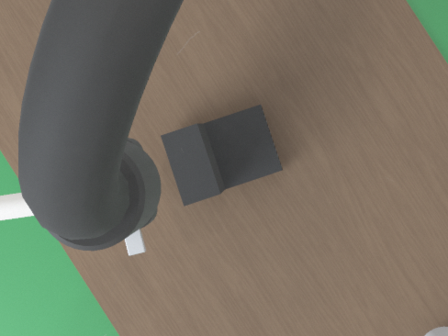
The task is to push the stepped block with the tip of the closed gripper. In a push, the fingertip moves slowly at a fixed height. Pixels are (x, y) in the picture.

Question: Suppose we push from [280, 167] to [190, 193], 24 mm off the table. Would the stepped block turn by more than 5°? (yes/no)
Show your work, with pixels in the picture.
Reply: In the picture, it goes mostly left.
The center of mass is at [207, 158].
The push's line passes below the center of mass.
Pushing left, below the center of mass, turns it clockwise.
Answer: yes
